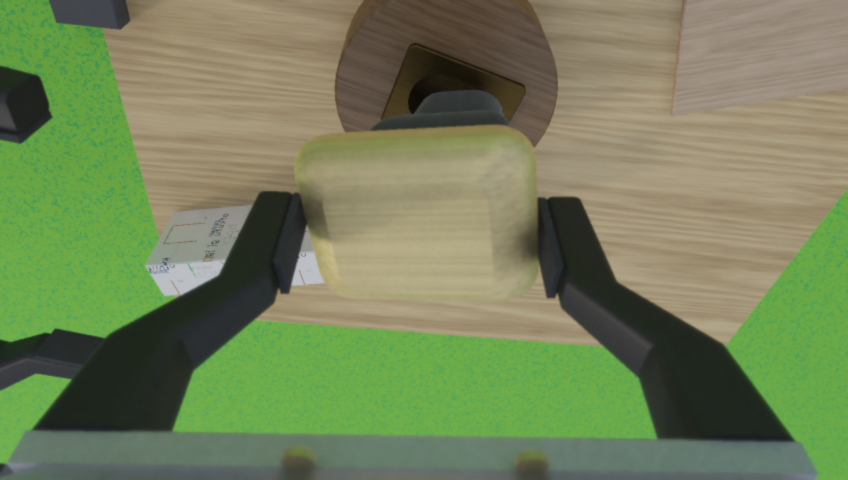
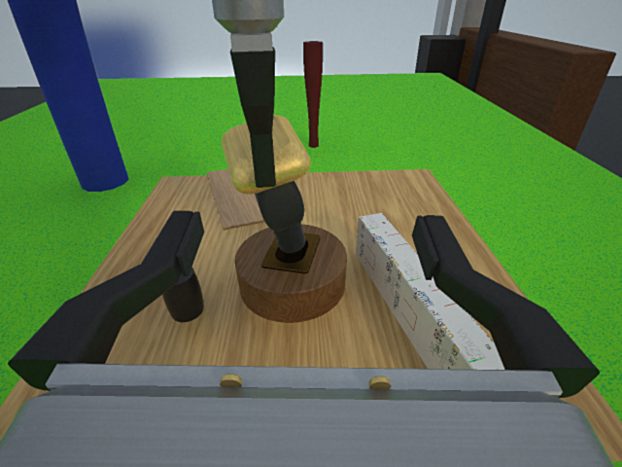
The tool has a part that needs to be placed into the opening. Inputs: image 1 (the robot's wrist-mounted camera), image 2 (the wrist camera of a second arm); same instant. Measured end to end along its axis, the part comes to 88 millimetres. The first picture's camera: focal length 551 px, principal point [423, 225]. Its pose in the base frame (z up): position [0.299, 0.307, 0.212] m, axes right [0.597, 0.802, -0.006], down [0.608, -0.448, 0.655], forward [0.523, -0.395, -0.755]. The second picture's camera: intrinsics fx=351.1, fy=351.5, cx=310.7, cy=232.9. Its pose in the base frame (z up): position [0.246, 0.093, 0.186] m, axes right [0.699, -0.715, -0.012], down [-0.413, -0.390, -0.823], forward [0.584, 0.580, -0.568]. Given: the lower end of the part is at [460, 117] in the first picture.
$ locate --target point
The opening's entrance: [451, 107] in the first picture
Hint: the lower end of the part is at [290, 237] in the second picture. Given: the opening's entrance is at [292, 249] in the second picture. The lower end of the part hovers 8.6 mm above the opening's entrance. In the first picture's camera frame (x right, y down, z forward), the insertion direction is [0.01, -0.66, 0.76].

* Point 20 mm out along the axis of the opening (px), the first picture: [453, 135]
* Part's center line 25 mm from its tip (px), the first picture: [449, 142]
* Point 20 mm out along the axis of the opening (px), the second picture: [291, 227]
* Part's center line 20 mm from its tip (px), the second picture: [284, 219]
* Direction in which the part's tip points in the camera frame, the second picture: [0.16, 0.67, 0.72]
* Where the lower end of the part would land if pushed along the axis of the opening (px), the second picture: [290, 247]
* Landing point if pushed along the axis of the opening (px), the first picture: [459, 105]
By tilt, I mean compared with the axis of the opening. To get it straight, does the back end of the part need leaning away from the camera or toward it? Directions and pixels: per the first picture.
Away from the camera
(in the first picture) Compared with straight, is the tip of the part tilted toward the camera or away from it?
The tip is tilted 11.7° away from the camera.
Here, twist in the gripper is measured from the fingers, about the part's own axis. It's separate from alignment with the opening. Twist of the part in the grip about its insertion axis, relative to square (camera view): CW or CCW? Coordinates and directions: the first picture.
CCW
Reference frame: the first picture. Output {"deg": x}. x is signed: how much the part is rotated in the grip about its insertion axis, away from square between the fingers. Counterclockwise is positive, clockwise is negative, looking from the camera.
{"deg": 8.2}
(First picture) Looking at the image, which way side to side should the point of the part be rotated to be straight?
Left
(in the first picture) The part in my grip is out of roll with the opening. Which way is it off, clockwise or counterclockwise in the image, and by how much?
Counterclockwise, by 29.7°.
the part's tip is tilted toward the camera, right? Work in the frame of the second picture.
no
